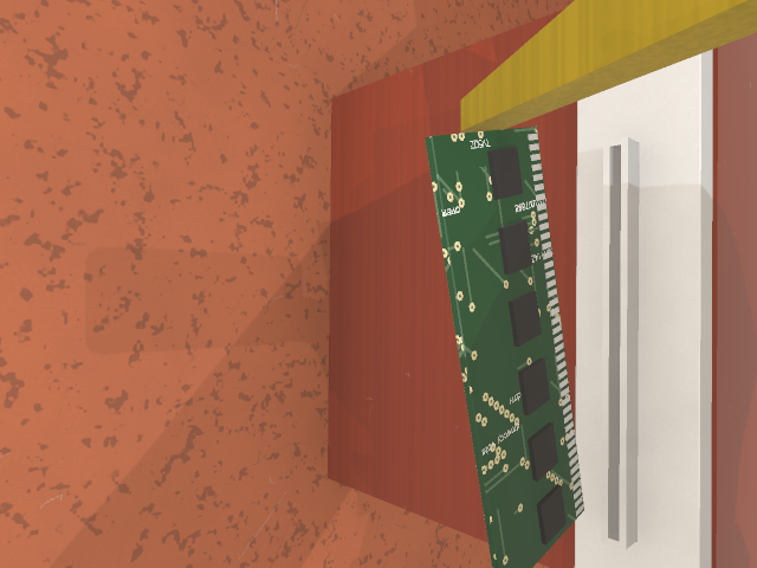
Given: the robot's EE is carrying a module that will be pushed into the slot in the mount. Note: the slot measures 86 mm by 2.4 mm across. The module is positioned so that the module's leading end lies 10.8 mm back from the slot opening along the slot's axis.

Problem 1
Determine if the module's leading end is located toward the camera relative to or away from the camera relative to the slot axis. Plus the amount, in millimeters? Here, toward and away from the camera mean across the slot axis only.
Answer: 6.7 mm away
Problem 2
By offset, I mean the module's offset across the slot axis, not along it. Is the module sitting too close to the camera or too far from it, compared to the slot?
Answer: Too far
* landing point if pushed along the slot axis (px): x=582, y=327
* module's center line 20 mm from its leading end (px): x=507, y=359
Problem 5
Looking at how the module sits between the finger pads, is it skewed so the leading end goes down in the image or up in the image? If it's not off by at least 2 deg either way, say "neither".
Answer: up
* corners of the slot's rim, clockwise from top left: x=609, y=152, x=621, y=150, x=619, y=535, x=607, y=532
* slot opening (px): x=614, y=341
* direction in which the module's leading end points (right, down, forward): [0.71, -0.24, 0.67]
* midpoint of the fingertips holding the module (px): x=471, y=353
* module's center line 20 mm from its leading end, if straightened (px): x=506, y=333
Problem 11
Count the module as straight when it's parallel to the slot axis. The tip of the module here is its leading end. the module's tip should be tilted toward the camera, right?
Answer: no
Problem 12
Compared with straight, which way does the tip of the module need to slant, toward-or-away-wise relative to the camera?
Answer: Away from the camera
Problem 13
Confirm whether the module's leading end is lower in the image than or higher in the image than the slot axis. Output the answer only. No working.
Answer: higher
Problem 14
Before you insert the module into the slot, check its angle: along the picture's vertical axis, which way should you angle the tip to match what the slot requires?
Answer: Down
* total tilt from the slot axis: 15 deg
